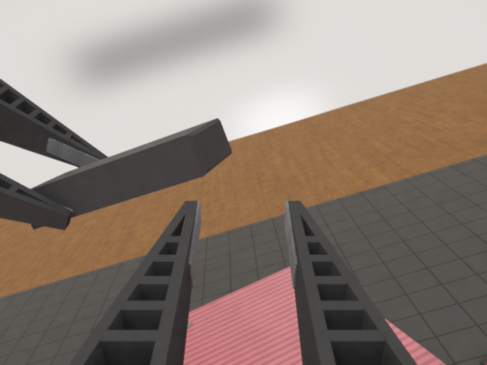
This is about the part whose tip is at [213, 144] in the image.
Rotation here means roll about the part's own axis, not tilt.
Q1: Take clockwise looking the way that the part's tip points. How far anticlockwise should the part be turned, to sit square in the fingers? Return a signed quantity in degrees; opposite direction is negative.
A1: -16
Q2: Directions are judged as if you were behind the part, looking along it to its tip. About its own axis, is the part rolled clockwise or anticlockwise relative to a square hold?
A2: anticlockwise
